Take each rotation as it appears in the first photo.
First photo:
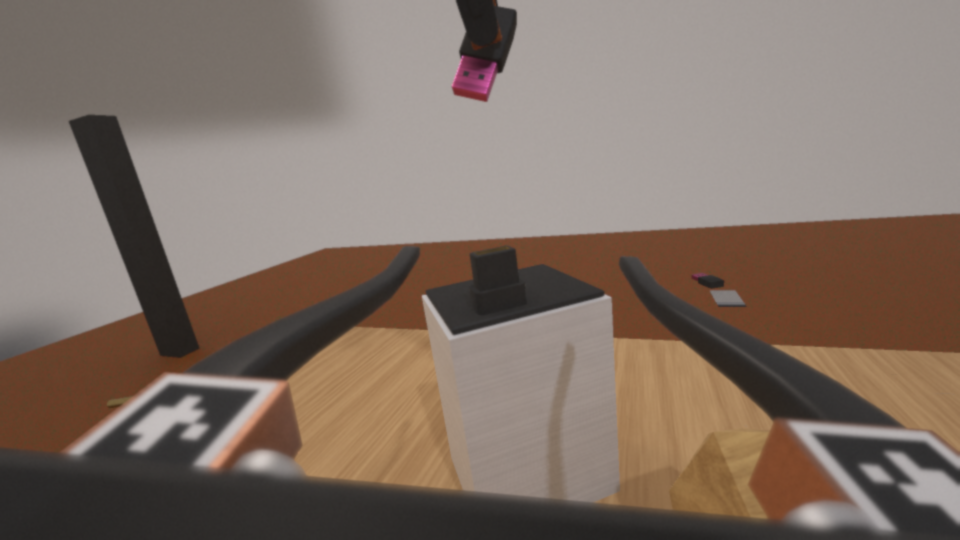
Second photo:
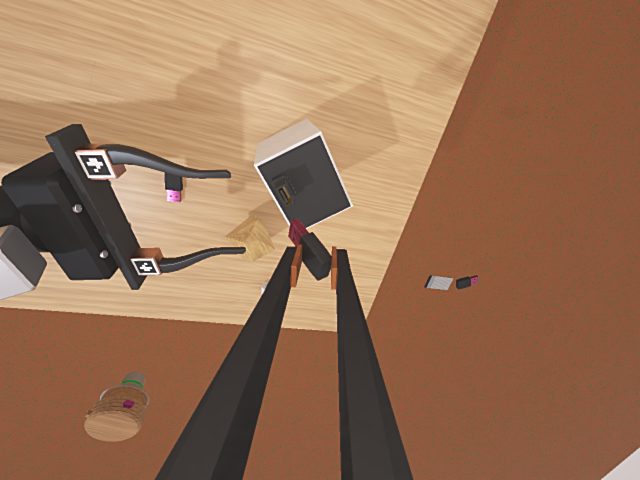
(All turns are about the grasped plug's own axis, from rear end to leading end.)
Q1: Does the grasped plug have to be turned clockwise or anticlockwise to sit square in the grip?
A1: clockwise
